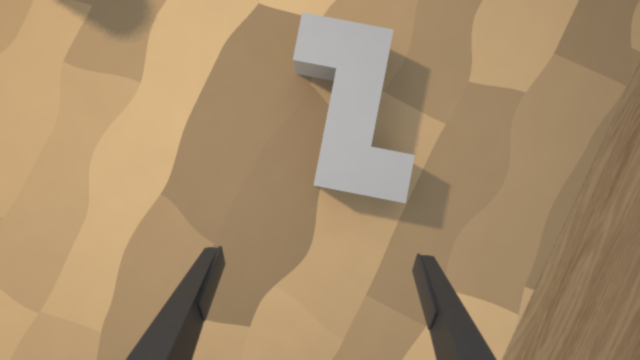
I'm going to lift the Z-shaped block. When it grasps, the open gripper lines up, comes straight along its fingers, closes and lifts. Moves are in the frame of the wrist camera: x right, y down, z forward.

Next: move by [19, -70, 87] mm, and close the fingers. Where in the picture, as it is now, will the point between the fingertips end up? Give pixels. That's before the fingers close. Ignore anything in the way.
[350, 107]

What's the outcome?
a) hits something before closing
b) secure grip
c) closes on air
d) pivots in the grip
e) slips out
b
